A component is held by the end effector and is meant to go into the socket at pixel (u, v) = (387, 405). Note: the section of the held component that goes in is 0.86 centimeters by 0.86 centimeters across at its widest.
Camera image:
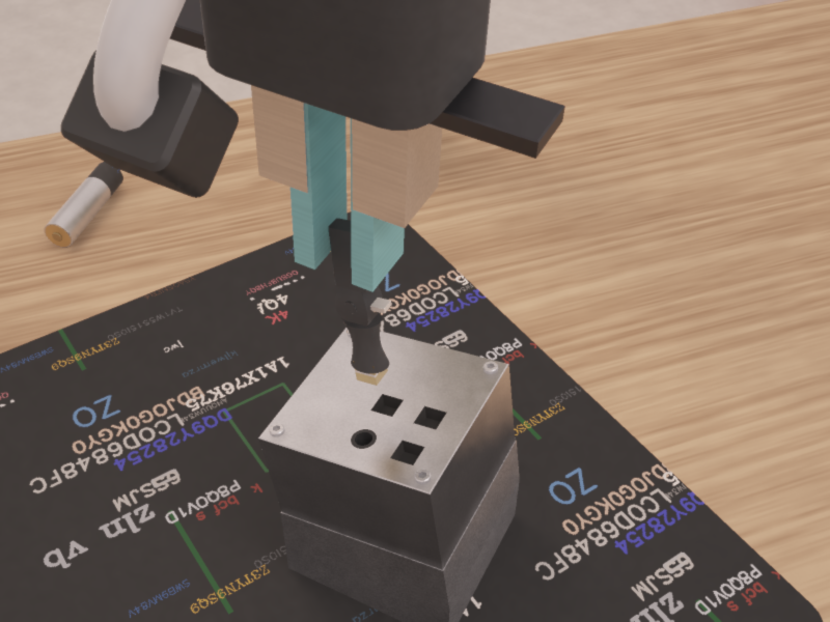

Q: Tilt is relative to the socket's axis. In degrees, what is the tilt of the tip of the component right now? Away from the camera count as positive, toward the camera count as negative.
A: -2°
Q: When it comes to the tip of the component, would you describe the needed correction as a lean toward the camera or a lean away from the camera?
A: Away
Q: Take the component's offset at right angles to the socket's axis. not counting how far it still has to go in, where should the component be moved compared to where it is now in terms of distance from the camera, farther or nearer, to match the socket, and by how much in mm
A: farther, 7.0 mm
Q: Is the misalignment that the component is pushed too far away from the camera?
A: No
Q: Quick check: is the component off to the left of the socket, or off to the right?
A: It's off to the left.
